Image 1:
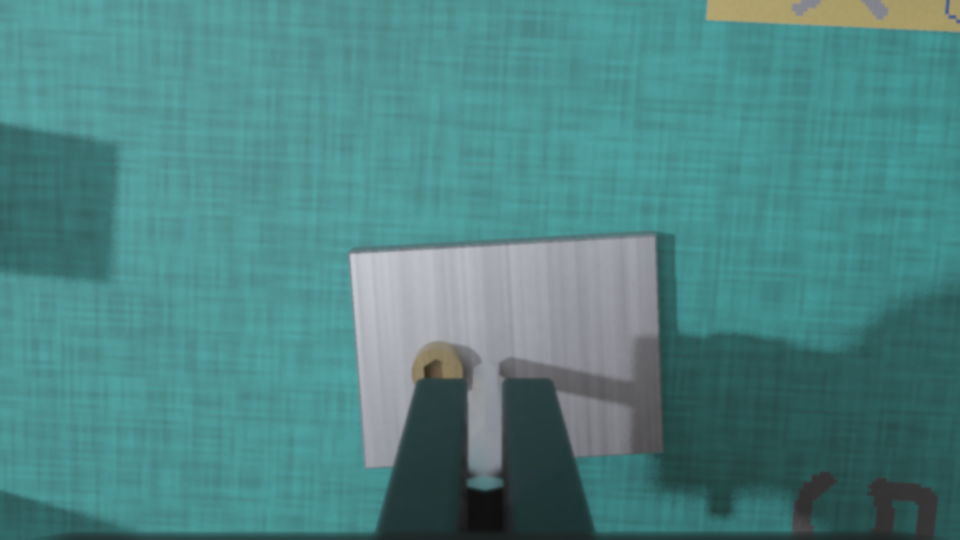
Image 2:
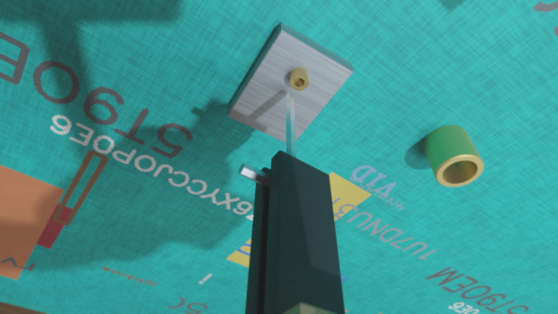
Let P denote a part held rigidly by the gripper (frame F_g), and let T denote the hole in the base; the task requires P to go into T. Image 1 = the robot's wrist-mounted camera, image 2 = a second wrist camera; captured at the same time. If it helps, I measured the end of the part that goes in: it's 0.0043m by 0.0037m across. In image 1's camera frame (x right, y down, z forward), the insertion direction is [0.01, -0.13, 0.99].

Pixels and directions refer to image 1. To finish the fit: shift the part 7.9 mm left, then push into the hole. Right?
No. Turn the part 3° counterclockwise, as seen from its back end. Then make that move, and push it straight in.
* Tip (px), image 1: (484, 373)
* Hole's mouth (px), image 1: (436, 373)
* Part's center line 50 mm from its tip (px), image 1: (485, 479)
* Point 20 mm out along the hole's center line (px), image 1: (430, 406)
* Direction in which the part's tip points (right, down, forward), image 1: [0.01, -0.13, 0.99]
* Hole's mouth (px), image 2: (299, 82)
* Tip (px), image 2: (289, 96)
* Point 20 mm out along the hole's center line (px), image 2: (301, 109)
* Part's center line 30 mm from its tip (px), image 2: (290, 140)
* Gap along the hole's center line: 1.2 mm
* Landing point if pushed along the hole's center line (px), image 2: (289, 95)
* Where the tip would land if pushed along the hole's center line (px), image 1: (484, 372)
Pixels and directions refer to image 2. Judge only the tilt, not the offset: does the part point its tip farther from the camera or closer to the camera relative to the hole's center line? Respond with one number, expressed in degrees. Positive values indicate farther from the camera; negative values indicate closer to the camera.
0
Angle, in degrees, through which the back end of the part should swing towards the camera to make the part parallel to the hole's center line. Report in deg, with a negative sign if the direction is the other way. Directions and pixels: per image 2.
0
